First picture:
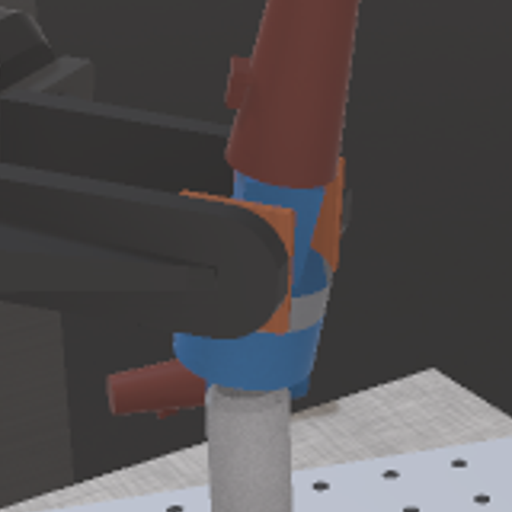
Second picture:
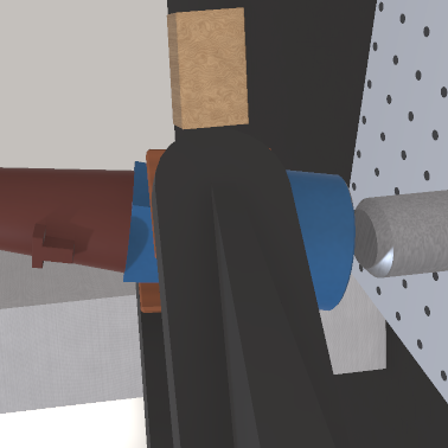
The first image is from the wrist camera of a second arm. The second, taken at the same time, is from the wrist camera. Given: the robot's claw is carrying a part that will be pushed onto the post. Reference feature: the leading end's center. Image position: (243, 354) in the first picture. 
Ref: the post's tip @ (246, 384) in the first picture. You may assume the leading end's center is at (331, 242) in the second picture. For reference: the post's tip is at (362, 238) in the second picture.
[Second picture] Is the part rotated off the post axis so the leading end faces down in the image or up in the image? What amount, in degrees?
12° down
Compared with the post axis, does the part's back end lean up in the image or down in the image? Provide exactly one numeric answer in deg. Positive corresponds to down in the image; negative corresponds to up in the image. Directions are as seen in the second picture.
-12
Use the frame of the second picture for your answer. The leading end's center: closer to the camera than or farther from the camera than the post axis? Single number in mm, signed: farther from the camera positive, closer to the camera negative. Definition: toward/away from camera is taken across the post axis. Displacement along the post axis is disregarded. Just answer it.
-0.4
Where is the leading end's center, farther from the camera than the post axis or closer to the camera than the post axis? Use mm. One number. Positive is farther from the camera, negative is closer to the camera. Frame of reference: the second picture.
-0.4
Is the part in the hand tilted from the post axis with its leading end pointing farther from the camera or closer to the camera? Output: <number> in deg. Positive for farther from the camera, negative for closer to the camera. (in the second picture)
-5
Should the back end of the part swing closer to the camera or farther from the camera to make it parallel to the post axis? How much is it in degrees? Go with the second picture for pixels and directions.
5° closer
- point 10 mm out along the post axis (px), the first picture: (244, 318)
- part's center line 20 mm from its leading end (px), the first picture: (269, 225)
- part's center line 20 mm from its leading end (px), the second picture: (191, 227)
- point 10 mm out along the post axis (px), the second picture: (295, 245)
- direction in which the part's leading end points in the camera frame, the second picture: [0.99, 0.10, -0.05]
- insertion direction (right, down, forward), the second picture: [0.99, -0.09, 0.07]
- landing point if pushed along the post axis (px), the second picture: (363, 238)
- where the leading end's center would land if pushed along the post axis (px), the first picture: (244, 385)
